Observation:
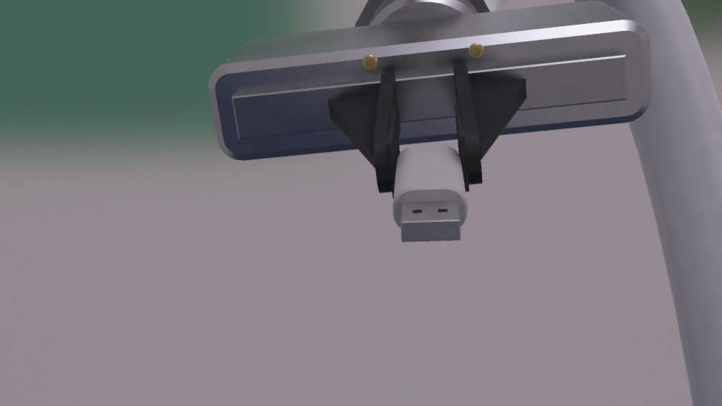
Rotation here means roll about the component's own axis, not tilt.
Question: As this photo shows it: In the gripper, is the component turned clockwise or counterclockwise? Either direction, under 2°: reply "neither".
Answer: clockwise
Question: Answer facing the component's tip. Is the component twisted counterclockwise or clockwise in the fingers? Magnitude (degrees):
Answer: clockwise, 4°
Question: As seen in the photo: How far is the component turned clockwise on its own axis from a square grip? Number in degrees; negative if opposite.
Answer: 4
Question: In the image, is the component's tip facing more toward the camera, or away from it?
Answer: toward
